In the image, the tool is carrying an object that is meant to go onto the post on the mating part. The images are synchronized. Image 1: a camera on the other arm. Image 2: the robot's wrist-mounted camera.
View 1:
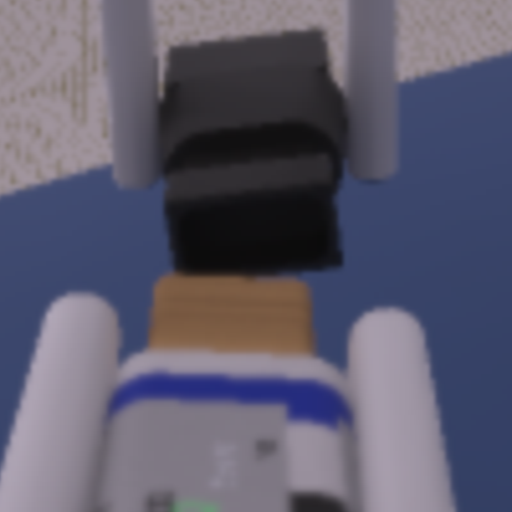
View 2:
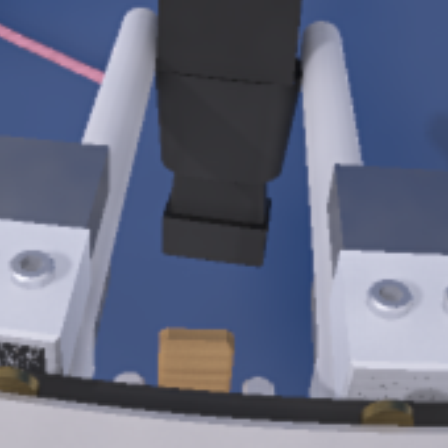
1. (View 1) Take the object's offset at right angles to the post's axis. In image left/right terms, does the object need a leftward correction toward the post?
Yes

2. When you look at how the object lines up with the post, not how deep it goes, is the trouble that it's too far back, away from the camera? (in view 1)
Yes
